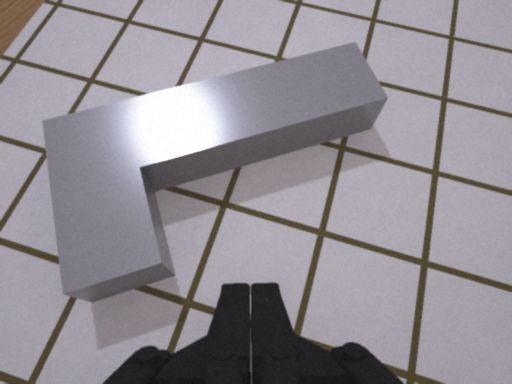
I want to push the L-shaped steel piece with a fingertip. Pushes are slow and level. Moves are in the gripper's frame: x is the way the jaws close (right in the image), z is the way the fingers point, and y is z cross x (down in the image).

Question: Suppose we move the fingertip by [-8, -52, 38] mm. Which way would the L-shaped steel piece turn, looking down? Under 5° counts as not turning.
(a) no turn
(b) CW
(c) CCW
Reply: c

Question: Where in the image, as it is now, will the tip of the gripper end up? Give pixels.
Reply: [226, 120]
